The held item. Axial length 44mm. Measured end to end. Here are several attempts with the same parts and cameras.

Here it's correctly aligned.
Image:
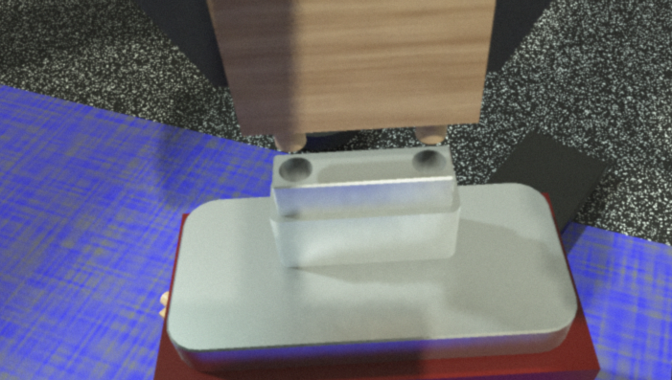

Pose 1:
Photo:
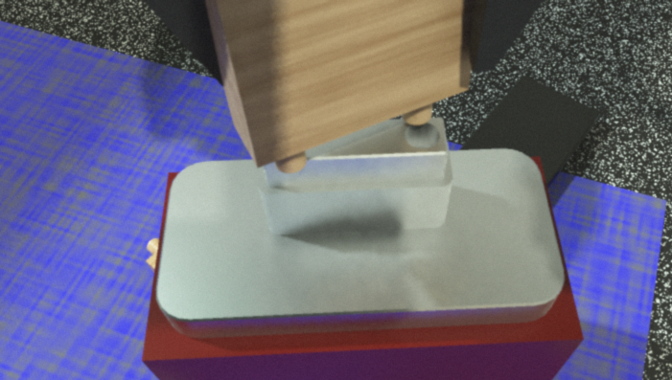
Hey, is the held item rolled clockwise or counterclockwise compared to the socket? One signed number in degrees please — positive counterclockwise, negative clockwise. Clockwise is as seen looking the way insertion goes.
24
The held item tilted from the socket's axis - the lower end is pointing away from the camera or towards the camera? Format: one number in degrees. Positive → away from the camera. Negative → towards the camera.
-7
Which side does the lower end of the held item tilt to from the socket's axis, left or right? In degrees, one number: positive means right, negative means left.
1
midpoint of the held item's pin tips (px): (355, 139)
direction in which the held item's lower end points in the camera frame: [0.03, 0.62, 0.79]

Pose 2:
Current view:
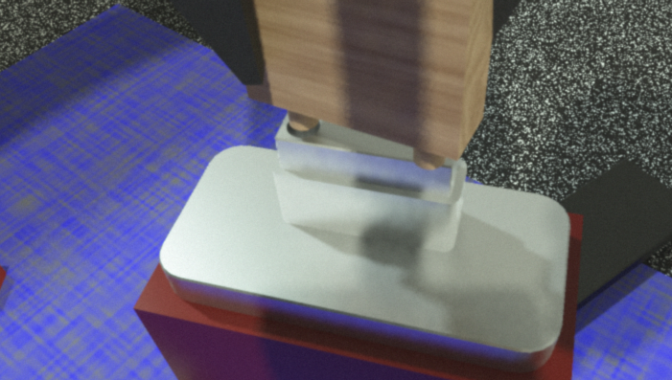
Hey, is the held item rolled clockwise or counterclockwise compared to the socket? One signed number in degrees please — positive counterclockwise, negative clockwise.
-12
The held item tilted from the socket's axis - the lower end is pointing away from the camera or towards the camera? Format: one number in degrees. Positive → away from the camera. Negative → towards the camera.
-2
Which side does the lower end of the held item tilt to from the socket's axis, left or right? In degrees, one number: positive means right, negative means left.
1
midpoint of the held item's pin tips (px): (364, 140)
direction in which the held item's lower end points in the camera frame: [0.05, 0.64, 0.77]

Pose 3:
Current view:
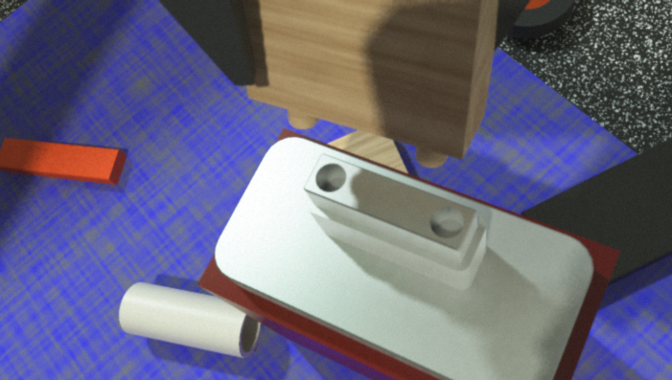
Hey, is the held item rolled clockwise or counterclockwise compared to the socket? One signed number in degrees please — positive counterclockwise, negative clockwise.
3
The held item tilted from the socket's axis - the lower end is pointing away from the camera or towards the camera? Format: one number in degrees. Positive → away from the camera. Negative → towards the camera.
-16
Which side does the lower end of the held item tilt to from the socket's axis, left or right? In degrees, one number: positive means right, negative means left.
-13
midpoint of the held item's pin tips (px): (365, 139)
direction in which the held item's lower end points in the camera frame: [0.03, 0.62, 0.79]

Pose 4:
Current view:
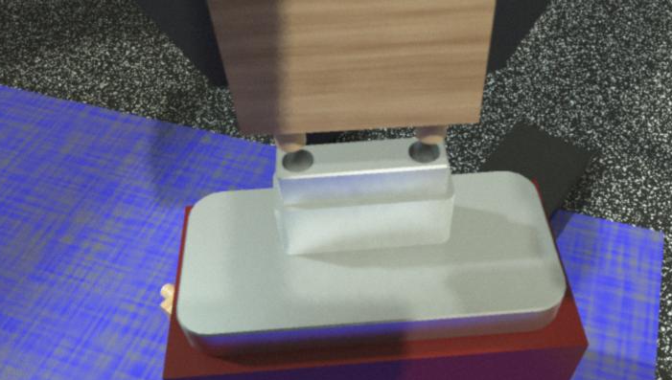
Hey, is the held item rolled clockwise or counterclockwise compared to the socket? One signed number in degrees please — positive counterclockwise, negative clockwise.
-1
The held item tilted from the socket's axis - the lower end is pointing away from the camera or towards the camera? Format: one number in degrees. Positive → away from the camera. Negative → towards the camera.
-1
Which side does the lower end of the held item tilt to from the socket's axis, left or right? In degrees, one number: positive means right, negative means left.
0
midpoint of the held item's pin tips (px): (360, 139)
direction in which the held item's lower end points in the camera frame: [0.03, 0.62, 0.79]

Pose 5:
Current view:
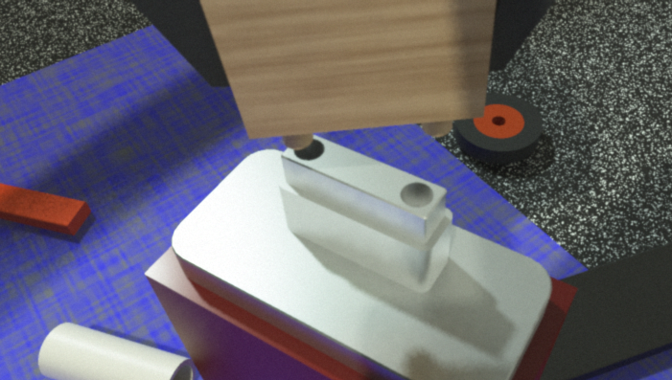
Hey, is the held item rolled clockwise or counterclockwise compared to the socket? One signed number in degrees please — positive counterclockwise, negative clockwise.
34
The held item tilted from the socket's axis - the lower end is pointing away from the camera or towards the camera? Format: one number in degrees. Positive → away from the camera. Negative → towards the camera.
5
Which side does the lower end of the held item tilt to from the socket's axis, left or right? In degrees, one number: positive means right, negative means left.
3
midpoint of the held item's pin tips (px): (367, 133)
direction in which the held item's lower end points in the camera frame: [0.08, 0.54, 0.84]

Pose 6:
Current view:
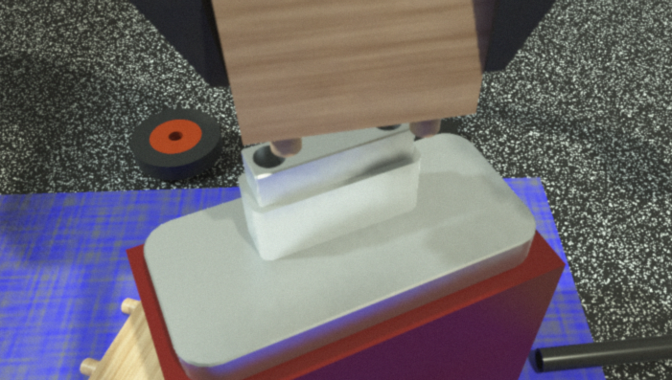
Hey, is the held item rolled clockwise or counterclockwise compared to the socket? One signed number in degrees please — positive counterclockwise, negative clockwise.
-14
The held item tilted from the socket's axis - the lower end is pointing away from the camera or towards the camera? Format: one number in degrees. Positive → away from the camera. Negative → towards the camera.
3
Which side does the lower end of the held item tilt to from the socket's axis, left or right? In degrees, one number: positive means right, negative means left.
0
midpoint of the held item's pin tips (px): (356, 138)
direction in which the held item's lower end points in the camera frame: [0.00, 0.61, 0.80]
